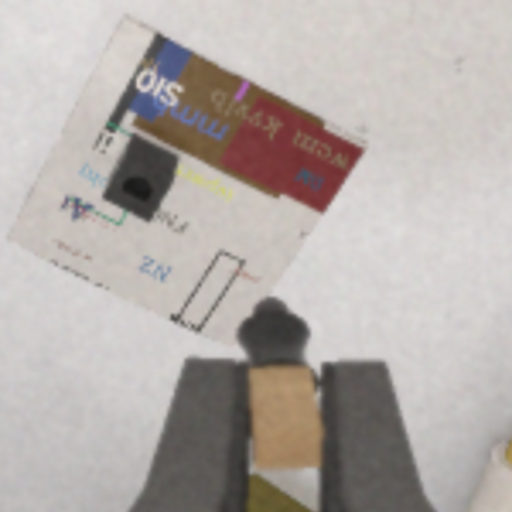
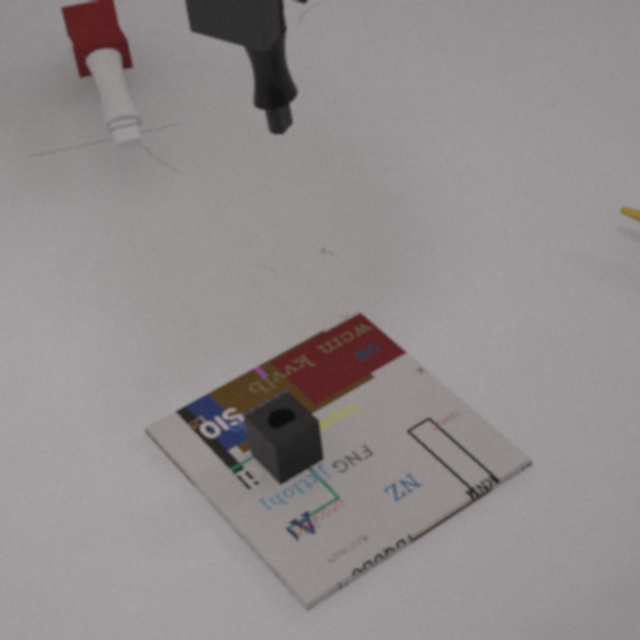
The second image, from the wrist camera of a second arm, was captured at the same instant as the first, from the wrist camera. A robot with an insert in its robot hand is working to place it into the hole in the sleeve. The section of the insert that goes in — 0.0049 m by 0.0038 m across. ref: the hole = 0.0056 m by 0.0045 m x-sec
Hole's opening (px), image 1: [137, 190]
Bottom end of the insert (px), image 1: [270, 311]
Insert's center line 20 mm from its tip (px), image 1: [280, 390]
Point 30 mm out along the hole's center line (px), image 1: [114, 271]
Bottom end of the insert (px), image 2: [281, 128]
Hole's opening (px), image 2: [281, 418]
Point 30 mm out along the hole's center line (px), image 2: [264, 305]
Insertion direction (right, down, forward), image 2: [0.03, 0.70, 0.72]
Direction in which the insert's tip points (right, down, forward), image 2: [0.10, 0.75, 0.66]
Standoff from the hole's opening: 50 mm
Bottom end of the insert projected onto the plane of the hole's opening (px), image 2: [306, 328]
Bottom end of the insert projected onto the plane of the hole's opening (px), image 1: [267, 161]
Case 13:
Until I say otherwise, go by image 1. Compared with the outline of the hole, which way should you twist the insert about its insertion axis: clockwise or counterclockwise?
Twist it clockwise.
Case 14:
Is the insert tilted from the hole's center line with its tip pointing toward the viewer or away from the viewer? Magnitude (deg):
6 deg away
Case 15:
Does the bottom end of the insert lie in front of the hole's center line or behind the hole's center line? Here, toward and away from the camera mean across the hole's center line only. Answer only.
In front
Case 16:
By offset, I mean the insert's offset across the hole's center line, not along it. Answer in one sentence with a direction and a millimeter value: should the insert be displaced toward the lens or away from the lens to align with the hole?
It should be displaced 10 mm away from the lens.
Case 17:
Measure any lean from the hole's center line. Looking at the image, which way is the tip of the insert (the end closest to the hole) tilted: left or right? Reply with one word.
left
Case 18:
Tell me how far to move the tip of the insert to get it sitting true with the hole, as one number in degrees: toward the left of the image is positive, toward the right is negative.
-2°
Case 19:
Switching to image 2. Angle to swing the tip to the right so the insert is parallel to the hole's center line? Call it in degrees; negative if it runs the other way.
-3
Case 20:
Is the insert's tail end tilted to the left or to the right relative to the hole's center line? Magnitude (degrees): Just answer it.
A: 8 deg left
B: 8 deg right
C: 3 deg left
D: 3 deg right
C
